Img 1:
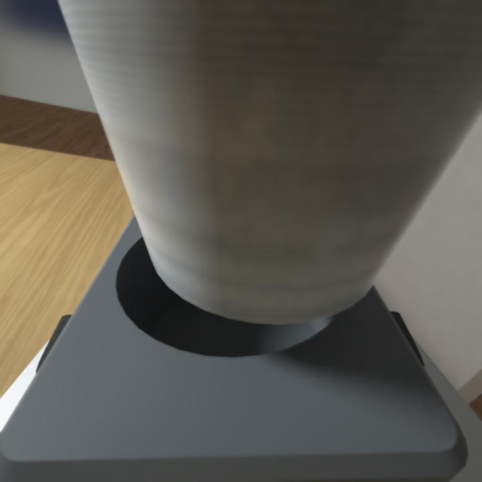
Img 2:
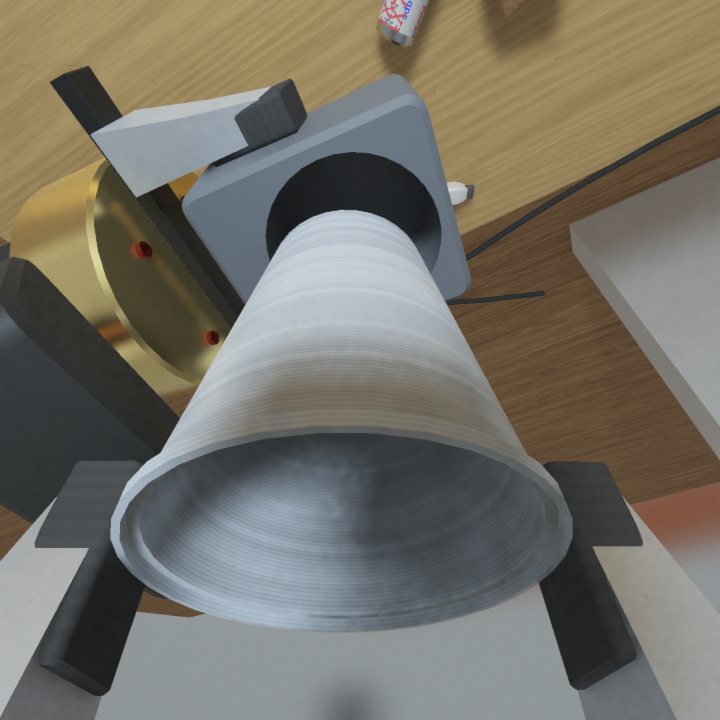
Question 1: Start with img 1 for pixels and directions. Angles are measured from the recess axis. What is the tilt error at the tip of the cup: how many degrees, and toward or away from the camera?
2° away from the camera
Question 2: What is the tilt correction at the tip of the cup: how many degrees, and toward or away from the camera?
2° toward the camera
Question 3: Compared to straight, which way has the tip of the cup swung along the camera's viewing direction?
Away from the camera
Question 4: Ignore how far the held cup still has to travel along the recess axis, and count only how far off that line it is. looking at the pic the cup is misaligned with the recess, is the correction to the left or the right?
to the left
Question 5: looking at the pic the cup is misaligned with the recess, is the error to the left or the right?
to the right
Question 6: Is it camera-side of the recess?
Yes.
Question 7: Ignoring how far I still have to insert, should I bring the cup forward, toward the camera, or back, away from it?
I should bring it back.
